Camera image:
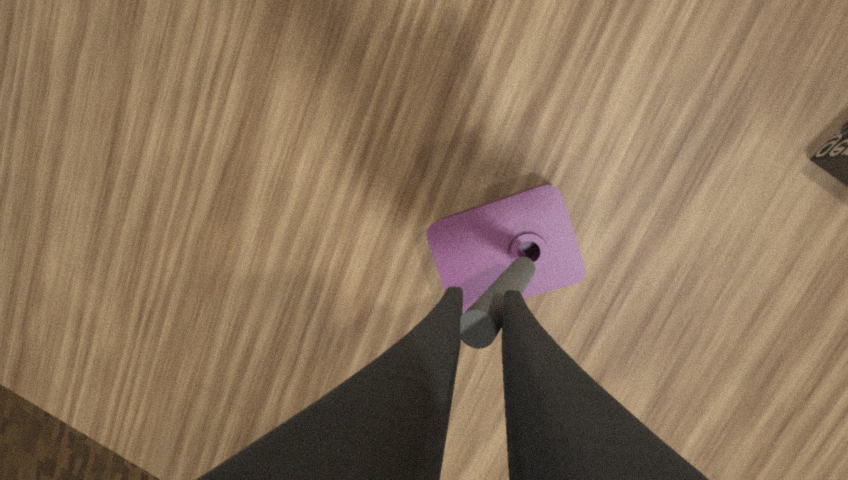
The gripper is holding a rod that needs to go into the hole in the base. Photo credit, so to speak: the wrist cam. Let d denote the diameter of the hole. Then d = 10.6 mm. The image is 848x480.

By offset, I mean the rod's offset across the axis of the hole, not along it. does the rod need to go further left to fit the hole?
no

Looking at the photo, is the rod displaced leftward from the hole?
Yes

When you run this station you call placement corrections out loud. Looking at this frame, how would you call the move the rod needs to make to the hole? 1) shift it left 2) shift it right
2

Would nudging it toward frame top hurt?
No

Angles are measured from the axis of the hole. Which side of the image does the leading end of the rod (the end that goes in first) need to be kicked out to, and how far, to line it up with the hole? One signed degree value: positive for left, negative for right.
7°
